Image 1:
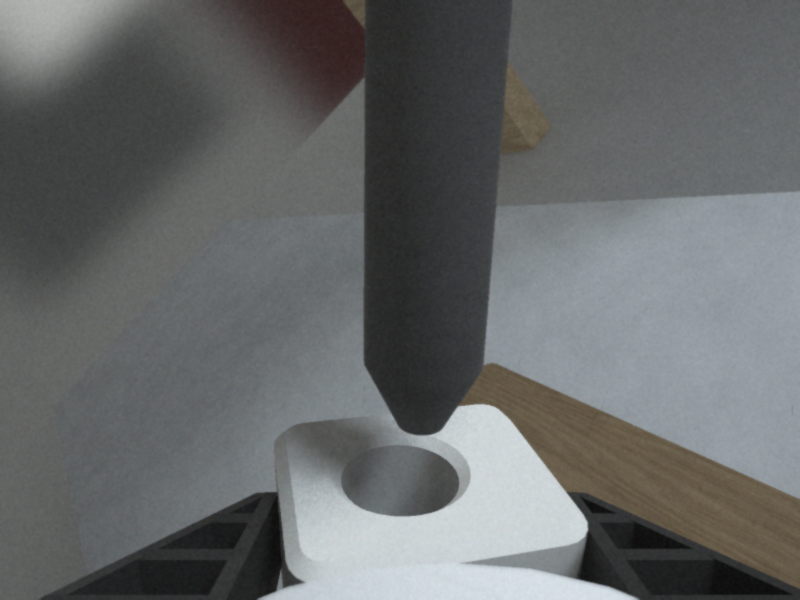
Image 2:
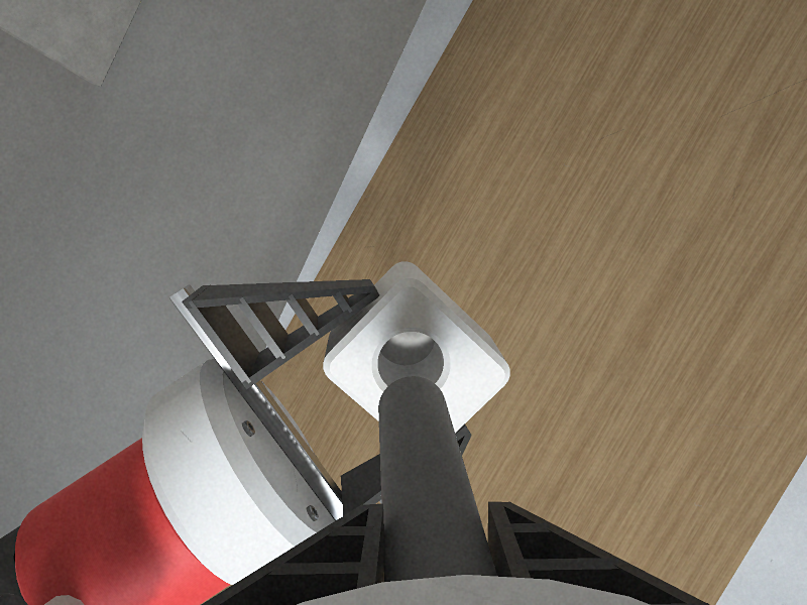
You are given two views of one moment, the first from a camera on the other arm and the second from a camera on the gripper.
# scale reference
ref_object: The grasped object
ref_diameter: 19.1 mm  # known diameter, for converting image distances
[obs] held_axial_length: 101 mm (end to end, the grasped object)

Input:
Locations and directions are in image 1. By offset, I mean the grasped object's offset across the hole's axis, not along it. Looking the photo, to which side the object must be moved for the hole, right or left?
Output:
Left
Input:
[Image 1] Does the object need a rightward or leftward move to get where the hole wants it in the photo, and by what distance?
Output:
Leftward, 3.2 mm
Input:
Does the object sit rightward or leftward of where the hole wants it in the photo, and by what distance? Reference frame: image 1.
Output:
Rightward, 3.2 mm
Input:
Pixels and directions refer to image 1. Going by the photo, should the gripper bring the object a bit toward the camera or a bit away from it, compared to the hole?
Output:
A bit away from the camera, 3.2 mm.
